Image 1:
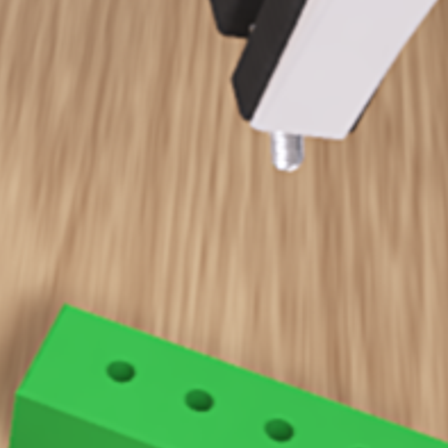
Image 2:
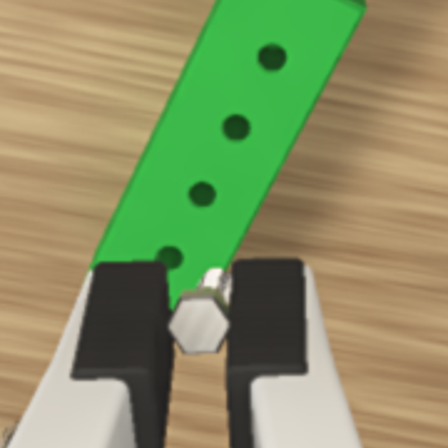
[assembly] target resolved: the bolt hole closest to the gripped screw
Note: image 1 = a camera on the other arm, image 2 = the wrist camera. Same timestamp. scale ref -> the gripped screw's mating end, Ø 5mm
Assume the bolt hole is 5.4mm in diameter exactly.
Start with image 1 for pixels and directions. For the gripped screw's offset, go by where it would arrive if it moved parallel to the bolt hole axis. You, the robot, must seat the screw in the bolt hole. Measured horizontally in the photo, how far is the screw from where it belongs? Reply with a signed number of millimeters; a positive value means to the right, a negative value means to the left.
+2.2 mm
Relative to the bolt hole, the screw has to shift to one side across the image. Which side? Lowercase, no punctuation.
left
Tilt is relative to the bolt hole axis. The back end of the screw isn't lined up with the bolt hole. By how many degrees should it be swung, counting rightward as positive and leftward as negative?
+13.8°
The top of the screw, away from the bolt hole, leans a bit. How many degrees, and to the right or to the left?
13.8° to the left
